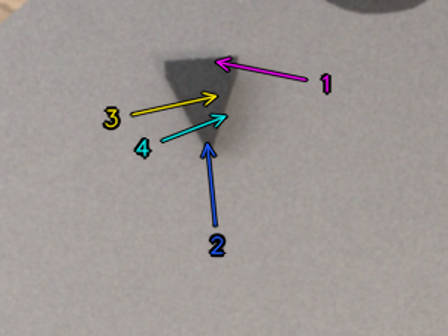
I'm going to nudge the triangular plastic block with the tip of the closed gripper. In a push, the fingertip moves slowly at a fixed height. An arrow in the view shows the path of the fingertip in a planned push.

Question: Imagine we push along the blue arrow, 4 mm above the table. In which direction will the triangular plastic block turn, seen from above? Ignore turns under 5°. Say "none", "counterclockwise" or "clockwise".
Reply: none
